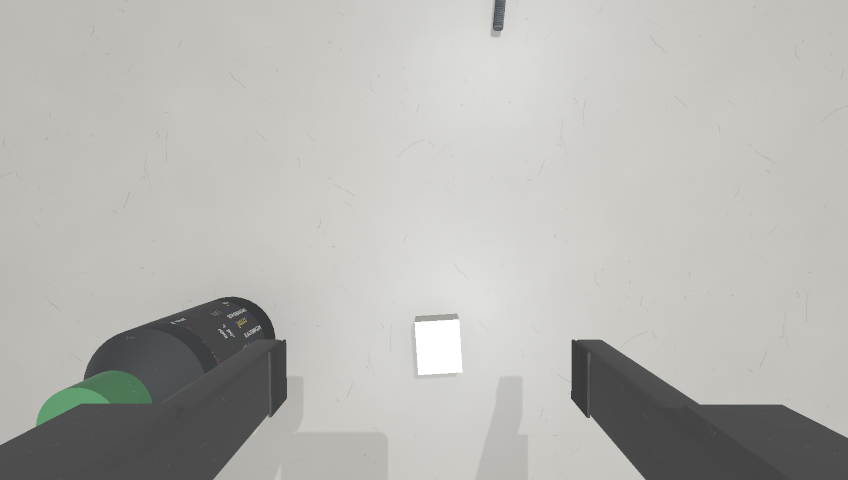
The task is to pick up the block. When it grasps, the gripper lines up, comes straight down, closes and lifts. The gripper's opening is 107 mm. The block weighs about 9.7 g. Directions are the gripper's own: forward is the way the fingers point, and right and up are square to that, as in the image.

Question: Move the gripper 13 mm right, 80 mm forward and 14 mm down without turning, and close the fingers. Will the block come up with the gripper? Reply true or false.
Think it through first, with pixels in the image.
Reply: Open fingertips: (357, 345) and (545, 345)
Their height above the table: 6 mm
Way in: clear.
The fingers overlap it by 9 mm from their tips.
Width at the pads: 23 mm
Once gripped, the pads press on it head-on.
Weight: about 9.7 g
Center of mass: (438, 343), 1 mm horizontally from the middle of where it's gripped
The pads can hold that.
Answer: true
